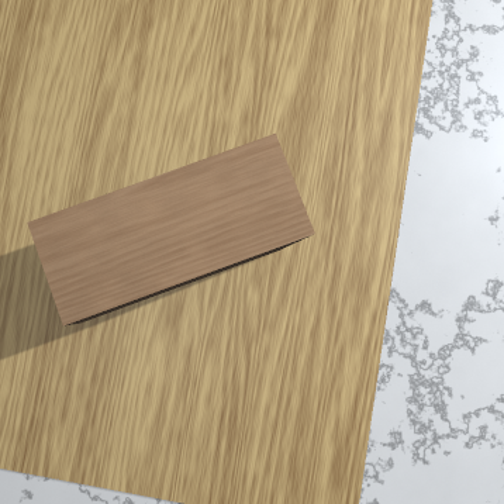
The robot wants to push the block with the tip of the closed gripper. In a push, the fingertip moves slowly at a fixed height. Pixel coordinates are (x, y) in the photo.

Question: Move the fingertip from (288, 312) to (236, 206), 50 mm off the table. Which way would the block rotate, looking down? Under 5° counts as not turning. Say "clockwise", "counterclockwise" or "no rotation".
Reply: counterclockwise
